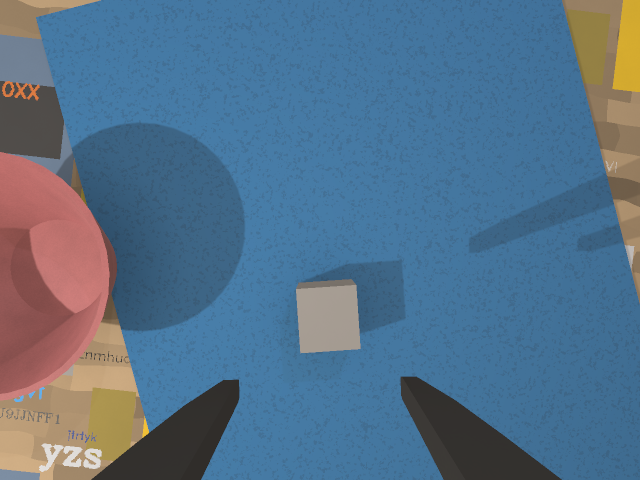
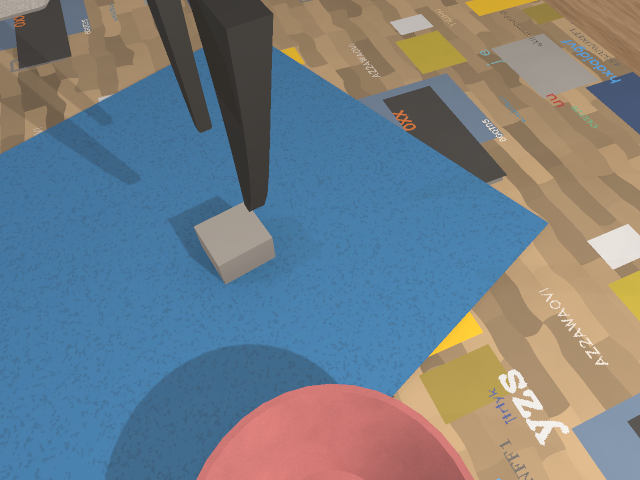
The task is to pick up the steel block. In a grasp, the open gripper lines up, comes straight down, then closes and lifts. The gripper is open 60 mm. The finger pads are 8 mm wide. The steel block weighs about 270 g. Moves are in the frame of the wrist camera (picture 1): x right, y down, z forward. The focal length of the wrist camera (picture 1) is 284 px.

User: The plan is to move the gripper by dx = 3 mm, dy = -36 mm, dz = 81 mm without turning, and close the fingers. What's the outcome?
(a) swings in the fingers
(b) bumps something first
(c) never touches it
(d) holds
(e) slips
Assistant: c
